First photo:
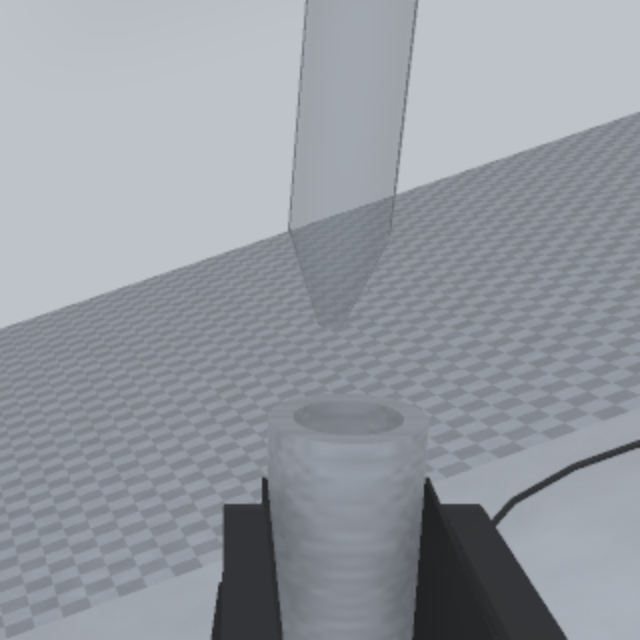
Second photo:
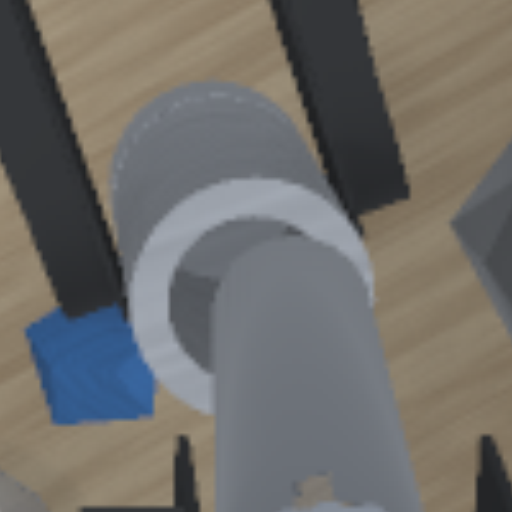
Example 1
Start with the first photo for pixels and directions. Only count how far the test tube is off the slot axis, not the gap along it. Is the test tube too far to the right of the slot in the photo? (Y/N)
N

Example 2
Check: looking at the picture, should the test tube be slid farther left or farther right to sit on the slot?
Farther right

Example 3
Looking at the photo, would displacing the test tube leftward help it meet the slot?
No

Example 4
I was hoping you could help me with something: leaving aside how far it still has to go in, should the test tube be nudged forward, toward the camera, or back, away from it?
back

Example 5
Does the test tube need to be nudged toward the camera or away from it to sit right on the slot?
Away from it

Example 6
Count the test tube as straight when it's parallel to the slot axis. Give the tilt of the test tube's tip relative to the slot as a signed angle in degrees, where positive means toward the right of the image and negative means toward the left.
-3°
